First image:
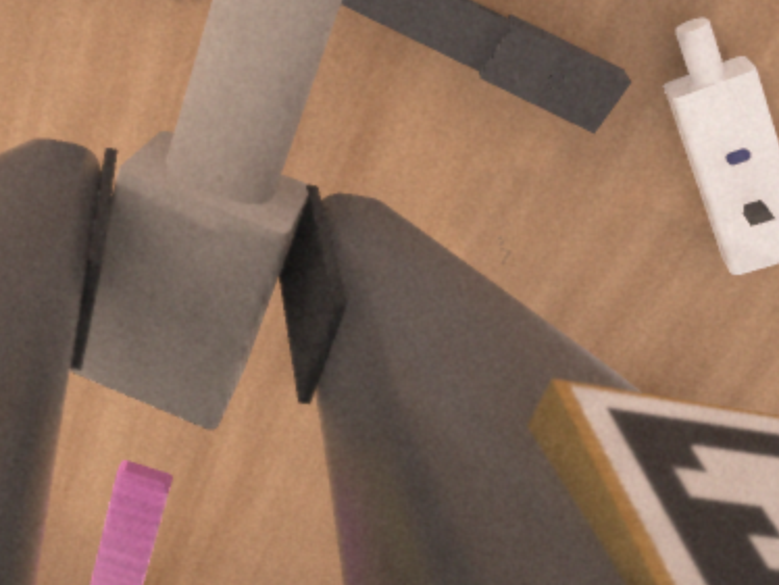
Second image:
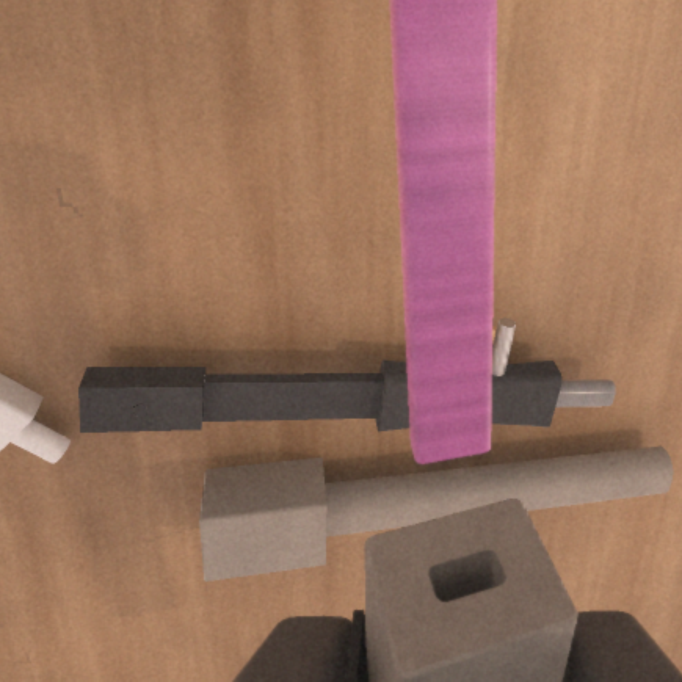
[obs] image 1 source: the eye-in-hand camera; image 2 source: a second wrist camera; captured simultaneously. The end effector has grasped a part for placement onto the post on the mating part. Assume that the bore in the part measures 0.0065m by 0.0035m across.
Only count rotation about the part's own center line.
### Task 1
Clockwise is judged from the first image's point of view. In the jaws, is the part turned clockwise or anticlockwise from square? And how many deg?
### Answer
clockwise, 18.6°
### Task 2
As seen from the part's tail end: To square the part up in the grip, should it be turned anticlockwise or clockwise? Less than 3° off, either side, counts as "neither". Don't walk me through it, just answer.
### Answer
anticlockwise
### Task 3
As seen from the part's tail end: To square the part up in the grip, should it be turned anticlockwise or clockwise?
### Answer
anticlockwise
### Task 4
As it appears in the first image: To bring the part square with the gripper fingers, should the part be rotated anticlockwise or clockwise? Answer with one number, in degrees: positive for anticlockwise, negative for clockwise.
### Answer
18.6
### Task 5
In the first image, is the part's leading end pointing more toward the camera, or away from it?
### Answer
away
